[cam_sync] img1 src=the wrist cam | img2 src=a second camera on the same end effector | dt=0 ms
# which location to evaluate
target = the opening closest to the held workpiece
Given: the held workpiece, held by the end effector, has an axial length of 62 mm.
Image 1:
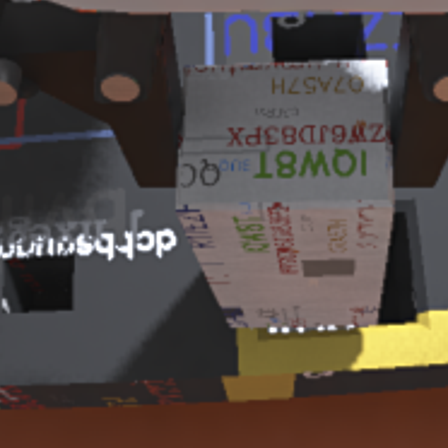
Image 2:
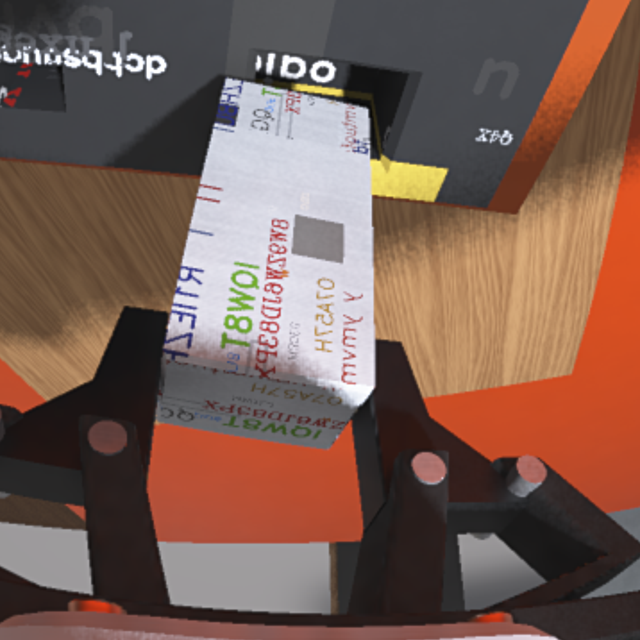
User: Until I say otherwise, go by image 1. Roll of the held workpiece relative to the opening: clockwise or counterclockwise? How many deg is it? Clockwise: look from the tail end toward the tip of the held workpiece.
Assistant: clockwise, 4°
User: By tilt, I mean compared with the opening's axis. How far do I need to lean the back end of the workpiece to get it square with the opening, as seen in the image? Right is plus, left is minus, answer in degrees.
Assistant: 4°
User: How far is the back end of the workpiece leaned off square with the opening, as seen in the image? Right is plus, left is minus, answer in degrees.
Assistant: -4°
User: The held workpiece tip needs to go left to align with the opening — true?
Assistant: no
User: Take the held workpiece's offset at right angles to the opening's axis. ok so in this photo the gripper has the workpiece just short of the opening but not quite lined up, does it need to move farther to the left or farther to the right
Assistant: farther to the right
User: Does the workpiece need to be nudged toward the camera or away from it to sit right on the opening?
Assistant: Away from it
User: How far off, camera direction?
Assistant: 4.0 mm too close to the camera.
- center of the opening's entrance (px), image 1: (339, 267)
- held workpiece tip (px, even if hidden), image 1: (303, 274)
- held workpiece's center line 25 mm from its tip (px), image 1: (297, 229)
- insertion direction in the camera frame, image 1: [-0.01, 0.34, 0.94]
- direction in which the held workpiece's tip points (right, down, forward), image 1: [0.06, 0.34, 0.94]
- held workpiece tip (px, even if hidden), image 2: (286, 133)
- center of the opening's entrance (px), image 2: (324, 115)
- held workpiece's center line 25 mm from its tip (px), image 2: (276, 222)
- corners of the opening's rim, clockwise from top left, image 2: (258, 57), (411, 78), (381, 166), (244, 150)
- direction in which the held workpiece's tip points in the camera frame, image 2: [0.07, -0.74, 0.67]
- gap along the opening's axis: 4.3 mm
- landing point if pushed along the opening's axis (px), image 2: (286, 119)
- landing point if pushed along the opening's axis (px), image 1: (302, 280)
